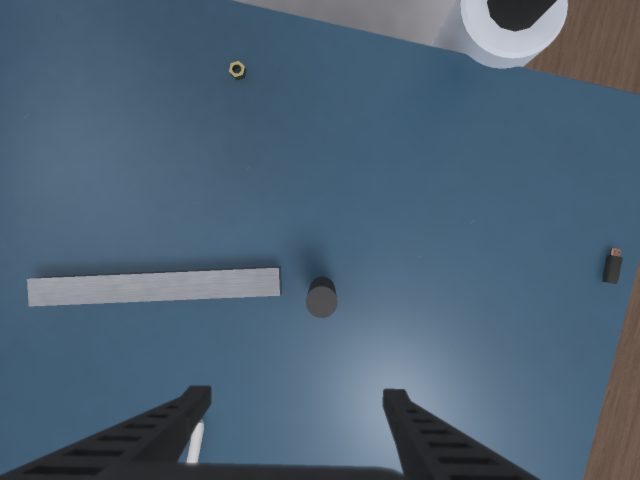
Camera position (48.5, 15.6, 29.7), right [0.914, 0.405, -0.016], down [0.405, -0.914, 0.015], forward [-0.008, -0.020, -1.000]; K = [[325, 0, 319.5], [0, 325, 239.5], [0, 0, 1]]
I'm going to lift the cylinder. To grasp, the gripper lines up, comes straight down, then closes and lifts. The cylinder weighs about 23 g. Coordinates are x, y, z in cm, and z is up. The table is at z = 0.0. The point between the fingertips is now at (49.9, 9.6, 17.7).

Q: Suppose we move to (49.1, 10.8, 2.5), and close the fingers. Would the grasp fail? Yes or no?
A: No

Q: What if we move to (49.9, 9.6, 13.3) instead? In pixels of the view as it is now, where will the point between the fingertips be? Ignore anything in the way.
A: (302, 353)

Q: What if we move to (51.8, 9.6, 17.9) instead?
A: (342, 420)

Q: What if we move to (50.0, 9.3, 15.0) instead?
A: (301, 374)

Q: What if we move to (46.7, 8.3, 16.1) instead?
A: (217, 375)

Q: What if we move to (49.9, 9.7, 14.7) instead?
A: (303, 363)

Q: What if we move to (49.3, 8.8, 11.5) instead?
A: (289, 351)

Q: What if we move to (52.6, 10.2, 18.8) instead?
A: (371, 431)

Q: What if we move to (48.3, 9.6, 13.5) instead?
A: (274, 342)
